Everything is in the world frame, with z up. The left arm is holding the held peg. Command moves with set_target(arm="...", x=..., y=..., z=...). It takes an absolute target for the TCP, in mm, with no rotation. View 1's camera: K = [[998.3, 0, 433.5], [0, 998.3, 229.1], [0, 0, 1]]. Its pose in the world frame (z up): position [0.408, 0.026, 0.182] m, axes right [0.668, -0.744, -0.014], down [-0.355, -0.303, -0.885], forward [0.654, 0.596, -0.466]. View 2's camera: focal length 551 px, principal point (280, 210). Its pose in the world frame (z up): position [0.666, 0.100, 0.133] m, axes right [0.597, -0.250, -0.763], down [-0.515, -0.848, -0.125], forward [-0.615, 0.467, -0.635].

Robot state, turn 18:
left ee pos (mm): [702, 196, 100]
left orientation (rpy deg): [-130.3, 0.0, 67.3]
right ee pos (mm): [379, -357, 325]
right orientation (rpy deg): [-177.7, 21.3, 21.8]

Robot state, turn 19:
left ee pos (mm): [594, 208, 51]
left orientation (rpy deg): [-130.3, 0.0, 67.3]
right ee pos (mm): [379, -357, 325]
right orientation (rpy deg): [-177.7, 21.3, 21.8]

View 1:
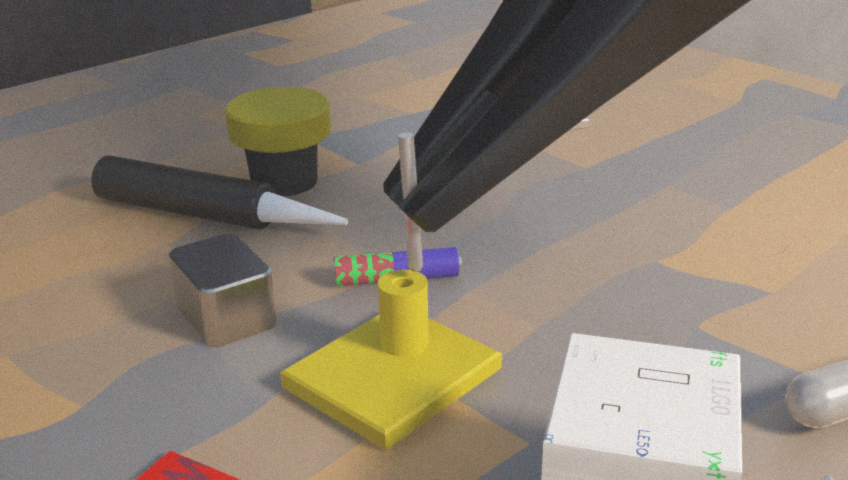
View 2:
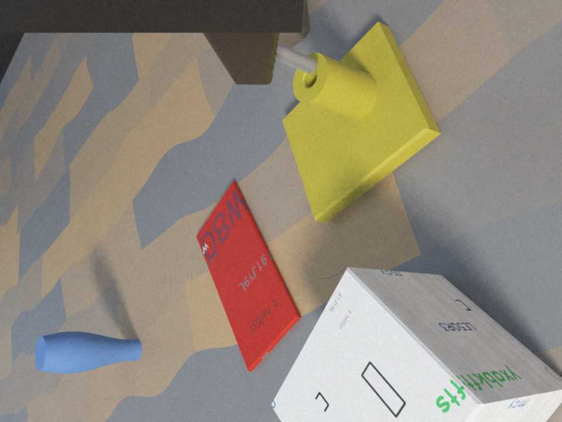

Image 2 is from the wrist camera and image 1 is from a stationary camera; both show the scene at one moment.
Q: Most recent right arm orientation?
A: [-177.7, 21.3, 21.8]
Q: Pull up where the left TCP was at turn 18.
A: [702, 196, 100]
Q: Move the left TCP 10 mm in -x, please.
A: set_target(arm="left", x=584, y=208, z=51)
